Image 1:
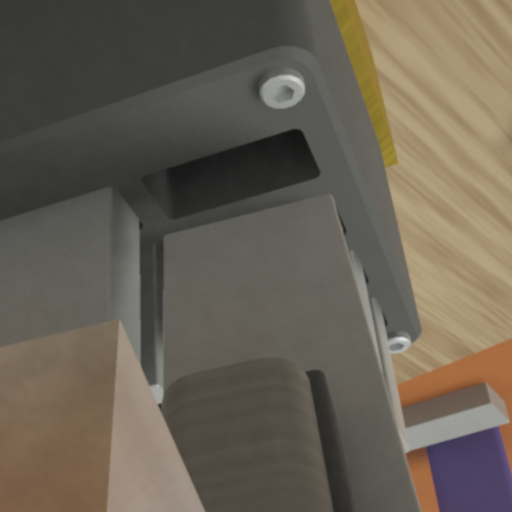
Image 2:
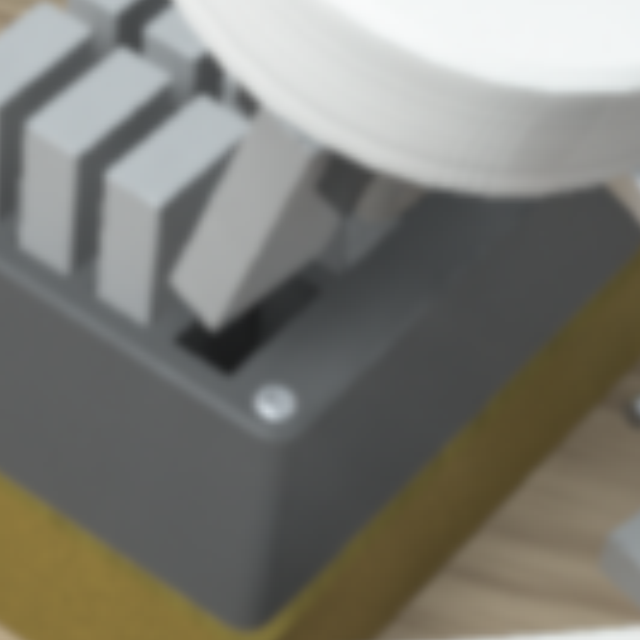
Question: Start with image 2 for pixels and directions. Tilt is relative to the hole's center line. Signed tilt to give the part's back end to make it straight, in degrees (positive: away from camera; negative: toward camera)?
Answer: +14°

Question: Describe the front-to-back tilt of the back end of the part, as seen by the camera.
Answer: Leaning toward the camera

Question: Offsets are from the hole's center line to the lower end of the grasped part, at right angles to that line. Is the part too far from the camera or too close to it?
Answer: Too close to the camera, by 2 mm.

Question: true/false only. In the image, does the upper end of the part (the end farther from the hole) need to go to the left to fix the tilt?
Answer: true

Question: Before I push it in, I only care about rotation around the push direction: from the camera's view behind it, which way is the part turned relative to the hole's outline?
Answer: Clockwise

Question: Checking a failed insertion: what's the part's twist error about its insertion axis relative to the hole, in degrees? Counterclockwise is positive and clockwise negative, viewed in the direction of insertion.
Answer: -7°

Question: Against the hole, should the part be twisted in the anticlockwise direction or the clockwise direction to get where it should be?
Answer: anticlockwise

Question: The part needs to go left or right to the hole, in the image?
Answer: Right

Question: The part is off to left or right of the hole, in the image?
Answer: Left

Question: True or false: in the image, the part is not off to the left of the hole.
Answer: False
